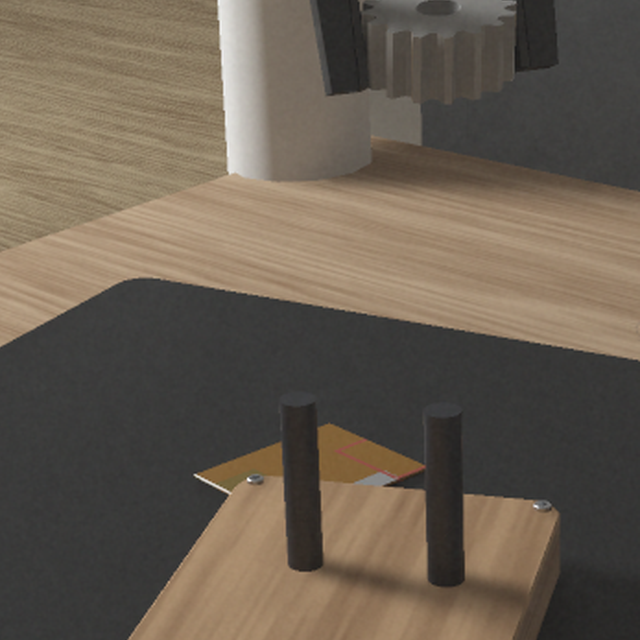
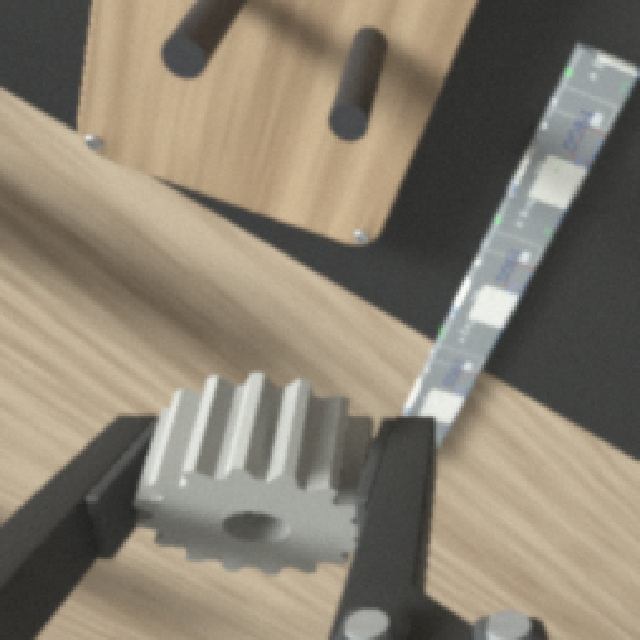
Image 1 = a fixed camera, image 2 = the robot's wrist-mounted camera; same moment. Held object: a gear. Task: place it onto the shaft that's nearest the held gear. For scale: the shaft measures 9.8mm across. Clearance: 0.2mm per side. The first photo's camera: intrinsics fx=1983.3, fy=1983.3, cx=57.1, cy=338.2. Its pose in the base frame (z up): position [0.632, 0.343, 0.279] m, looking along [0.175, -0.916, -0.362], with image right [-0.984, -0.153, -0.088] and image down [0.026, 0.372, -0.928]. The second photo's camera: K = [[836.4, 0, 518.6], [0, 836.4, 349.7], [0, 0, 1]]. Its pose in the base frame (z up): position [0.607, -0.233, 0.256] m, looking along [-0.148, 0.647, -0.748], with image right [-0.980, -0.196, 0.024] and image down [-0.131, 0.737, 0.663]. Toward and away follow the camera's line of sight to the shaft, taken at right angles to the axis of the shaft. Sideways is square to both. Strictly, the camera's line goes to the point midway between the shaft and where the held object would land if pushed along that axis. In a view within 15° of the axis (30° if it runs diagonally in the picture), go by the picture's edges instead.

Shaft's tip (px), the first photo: (442, 410)
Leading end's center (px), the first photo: (437, 72)
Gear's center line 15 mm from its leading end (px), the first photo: (438, 13)
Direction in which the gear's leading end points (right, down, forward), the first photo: [0.09, 0.85, 0.51]
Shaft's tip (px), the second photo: (348, 123)
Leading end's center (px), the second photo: (273, 438)
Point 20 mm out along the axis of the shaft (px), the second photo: (336, 164)
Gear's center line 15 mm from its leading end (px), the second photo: (257, 519)
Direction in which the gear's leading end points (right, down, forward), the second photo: [-0.02, -0.78, 0.63]
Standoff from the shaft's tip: 0.092 m
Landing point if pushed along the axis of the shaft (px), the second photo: (346, 163)
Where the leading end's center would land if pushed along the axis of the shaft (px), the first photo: (444, 427)

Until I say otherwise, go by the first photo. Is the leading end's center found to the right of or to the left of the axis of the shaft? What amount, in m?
0.000 m

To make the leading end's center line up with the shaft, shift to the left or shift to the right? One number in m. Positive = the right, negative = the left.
0.000

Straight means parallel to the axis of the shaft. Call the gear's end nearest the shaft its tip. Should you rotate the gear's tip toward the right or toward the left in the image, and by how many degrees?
Toward the right, 1.6°

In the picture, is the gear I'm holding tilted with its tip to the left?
Yes

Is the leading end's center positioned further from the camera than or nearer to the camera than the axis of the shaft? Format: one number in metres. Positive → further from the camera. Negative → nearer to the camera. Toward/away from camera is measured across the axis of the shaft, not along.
-0.011

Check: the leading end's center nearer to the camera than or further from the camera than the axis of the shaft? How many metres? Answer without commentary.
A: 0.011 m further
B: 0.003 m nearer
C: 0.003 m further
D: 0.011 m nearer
D

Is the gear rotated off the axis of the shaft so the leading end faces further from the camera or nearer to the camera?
Further

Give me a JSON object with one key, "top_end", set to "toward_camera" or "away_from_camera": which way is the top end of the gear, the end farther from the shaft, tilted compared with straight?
{"top_end": "toward_camera"}

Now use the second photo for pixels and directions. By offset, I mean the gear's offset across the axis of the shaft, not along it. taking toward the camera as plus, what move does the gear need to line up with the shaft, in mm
+11 mm

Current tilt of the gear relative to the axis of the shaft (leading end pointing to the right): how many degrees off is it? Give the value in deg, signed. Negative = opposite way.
-3.1
